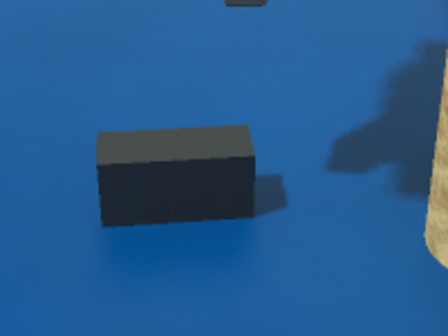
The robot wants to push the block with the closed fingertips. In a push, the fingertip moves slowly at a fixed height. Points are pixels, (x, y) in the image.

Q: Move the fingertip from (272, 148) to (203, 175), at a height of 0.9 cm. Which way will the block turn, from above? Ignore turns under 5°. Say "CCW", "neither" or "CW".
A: CW
